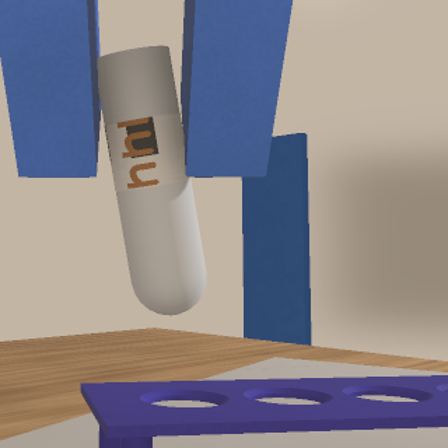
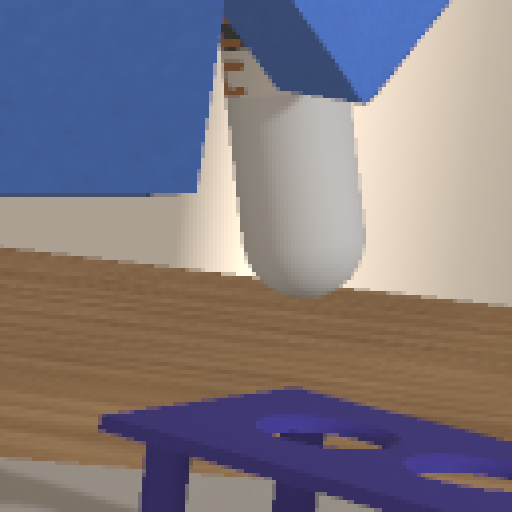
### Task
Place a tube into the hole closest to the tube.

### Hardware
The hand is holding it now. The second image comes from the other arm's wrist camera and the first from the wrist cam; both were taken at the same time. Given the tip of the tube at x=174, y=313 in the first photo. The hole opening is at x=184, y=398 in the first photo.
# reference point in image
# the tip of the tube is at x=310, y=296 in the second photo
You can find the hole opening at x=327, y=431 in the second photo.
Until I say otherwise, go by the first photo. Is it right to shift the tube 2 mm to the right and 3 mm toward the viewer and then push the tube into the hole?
No. That move goes the wrong way. Swing the tube's tail end 9° to the right and 8° away from the viewer, pivoting on its lower end. Shift the tube 2 mm to the right and 3 mm away from the viewer. Then push it straight in.
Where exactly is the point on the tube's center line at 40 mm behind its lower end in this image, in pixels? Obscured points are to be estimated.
x=136, y=85
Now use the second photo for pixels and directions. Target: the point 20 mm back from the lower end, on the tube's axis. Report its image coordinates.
x=290, y=114
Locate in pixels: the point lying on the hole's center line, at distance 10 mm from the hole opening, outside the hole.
x=337, y=343
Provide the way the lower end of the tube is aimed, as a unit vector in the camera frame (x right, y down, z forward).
[0.13, 0.99, 0.08]
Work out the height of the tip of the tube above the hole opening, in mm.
15 mm
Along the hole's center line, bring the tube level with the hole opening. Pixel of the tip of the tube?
x=295, y=429
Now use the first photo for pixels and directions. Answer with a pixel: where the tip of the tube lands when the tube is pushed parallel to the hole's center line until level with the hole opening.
x=175, y=401
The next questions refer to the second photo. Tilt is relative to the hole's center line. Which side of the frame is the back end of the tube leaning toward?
Left
